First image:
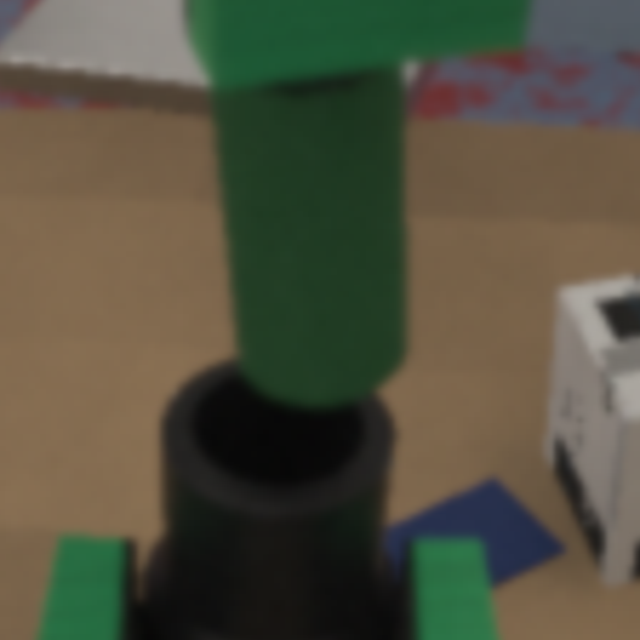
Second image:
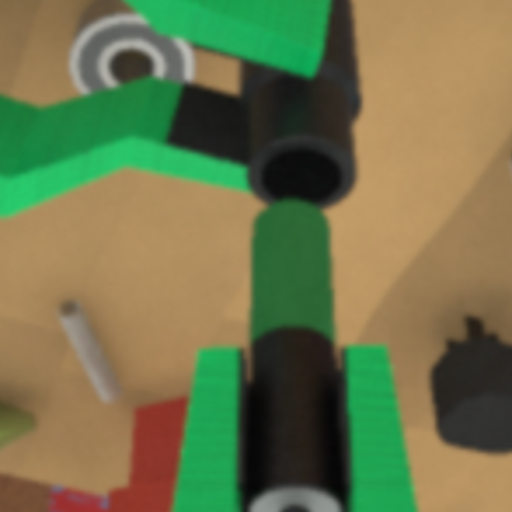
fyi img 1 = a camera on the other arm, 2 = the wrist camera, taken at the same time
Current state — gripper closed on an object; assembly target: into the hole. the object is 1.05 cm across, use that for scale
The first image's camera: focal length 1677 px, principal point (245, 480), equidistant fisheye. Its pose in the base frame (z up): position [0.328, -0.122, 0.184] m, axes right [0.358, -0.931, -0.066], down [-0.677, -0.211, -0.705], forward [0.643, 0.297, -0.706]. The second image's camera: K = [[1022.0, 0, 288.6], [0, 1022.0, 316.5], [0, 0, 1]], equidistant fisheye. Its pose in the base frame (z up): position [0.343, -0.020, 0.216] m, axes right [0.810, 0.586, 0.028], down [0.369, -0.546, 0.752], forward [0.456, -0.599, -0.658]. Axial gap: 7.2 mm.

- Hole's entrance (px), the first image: (278, 425)
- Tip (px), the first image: (322, 350)
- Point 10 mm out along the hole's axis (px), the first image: (283, 303)
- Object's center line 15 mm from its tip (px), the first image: (310, 148)
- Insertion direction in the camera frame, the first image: [-0.02, 0.71, 0.70]
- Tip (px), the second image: (290, 227)
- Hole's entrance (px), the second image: (301, 178)
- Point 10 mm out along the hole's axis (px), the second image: (303, 233)
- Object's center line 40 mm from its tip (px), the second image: (294, 481)
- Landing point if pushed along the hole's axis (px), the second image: (290, 188)
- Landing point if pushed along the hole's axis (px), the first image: (316, 435)

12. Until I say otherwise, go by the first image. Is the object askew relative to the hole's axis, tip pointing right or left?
Right

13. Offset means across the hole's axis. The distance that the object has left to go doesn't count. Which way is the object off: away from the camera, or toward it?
toward

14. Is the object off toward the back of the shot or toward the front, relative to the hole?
Toward the front
